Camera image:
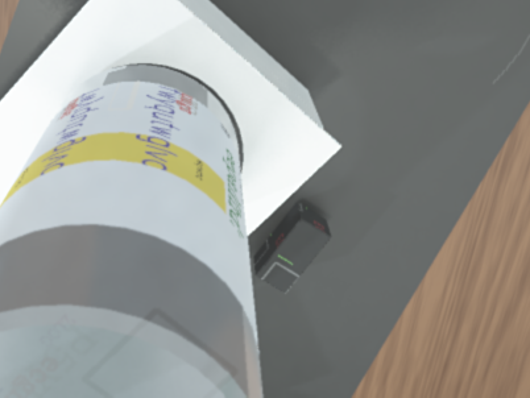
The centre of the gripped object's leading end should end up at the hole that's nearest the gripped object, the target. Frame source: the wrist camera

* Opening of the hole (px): (146, 156)
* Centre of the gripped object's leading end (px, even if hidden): (143, 154)
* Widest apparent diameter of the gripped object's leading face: 179 px
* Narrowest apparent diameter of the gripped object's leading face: 163 px
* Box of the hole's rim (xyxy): [49, 63, 243, 241]
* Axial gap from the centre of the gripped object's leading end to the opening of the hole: 2.2 mm
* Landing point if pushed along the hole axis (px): (143, 152)

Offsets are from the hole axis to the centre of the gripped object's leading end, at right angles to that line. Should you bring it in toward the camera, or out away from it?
Out away from it

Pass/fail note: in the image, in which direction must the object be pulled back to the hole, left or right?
Right

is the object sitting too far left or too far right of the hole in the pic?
too far left
